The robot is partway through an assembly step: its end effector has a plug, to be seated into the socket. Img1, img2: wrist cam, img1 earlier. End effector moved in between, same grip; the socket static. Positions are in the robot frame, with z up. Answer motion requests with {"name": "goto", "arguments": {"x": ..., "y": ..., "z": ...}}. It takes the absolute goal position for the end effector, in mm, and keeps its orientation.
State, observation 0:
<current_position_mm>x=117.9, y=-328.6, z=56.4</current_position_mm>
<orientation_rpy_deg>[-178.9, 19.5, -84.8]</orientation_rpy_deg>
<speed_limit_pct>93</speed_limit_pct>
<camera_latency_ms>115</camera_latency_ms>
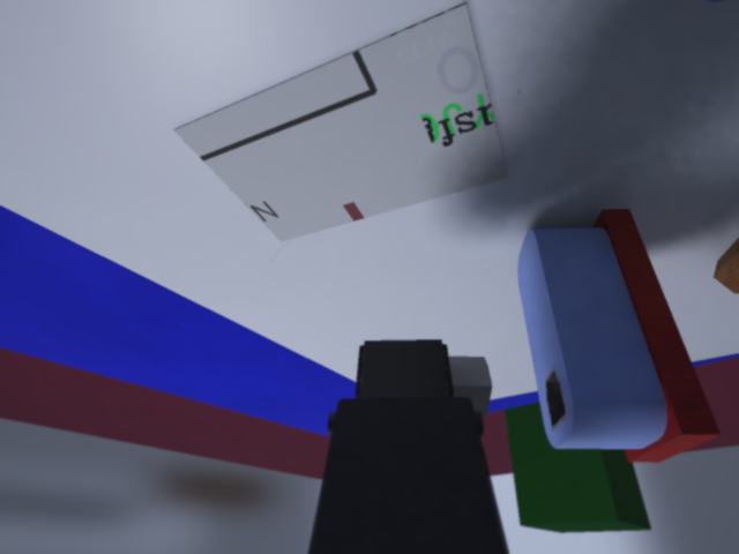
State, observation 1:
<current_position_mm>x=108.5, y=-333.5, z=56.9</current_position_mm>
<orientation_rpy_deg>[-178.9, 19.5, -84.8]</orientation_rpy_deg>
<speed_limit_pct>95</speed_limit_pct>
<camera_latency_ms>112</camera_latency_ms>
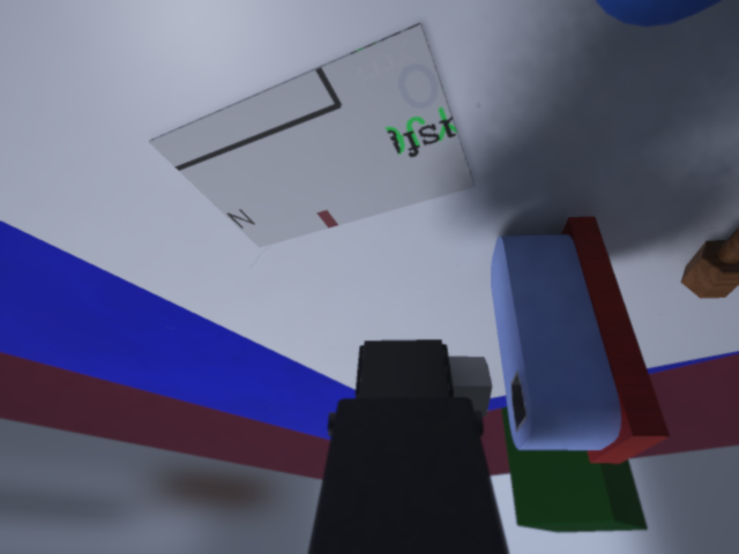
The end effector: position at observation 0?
x=117.9, y=-328.6, z=56.4
